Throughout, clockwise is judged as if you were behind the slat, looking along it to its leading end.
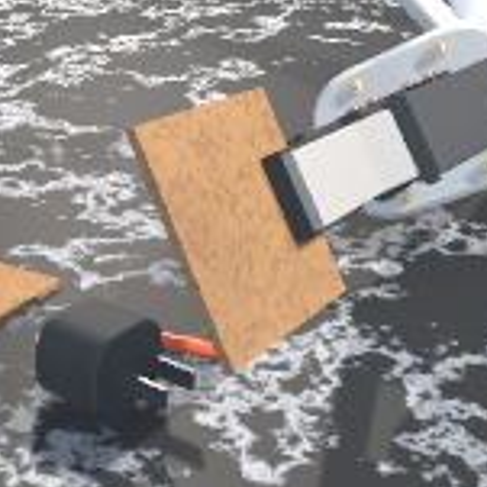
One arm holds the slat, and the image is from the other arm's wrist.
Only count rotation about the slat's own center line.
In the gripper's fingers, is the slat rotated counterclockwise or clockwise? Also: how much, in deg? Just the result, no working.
2° counterclockwise
